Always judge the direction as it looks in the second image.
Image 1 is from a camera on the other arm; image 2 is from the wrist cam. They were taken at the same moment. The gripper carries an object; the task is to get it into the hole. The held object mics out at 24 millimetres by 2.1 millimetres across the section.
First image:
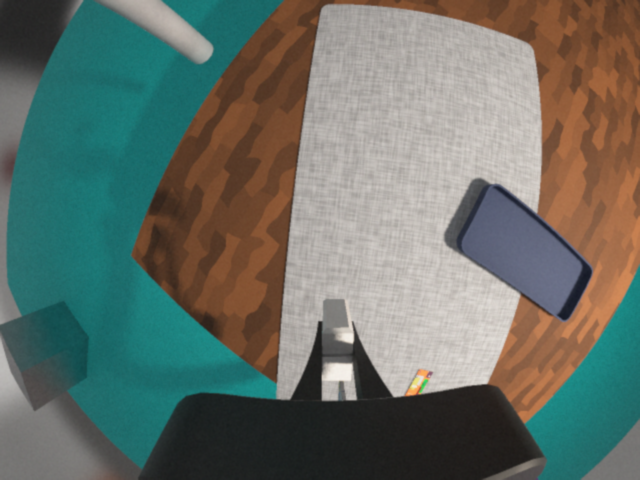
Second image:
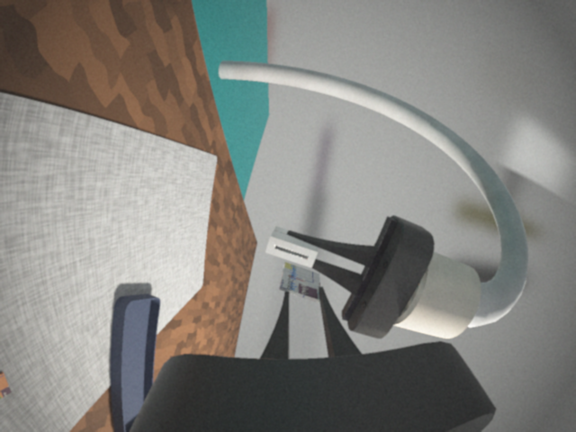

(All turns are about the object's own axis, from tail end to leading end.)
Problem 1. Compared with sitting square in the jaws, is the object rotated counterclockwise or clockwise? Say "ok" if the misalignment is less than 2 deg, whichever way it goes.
Clockwise
